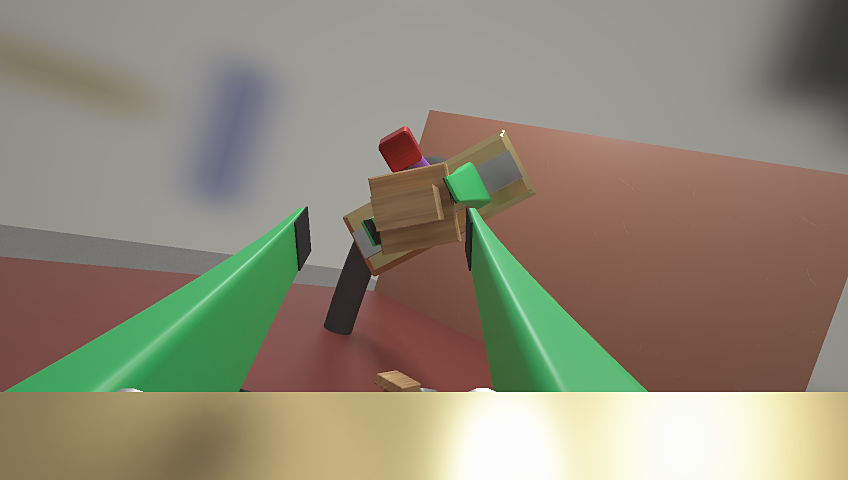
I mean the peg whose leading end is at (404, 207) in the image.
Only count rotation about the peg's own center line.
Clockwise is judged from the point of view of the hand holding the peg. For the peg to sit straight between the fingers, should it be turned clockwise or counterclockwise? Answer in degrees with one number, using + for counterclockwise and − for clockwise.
-16
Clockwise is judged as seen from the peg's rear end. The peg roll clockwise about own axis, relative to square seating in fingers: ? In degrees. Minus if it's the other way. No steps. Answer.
-16
